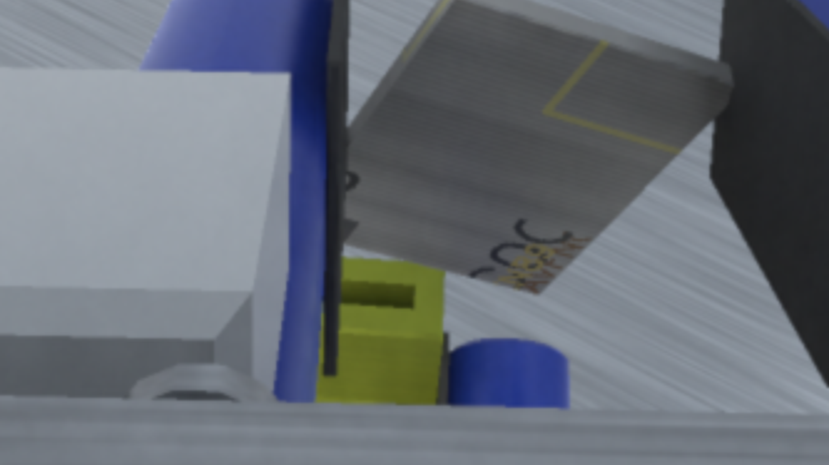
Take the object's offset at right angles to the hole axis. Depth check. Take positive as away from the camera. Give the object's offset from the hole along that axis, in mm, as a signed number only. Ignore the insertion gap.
-6
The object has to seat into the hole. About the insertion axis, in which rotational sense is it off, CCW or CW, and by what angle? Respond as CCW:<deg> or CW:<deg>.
CCW:3
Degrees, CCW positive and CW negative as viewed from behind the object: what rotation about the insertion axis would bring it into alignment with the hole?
-3°
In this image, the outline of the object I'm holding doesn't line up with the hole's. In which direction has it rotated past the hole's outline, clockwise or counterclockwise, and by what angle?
Counterclockwise, 3°.
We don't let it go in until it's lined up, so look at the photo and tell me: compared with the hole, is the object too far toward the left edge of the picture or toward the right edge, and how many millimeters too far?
Toward the right edge, 12 mm
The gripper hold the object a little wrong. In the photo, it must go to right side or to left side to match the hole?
Left side
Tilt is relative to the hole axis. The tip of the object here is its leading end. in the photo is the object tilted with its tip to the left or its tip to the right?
left
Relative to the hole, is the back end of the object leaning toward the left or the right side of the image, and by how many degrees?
Toward the right side, 23 degrees
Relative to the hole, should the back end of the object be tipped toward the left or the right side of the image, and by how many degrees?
Toward the left side, 23 degrees
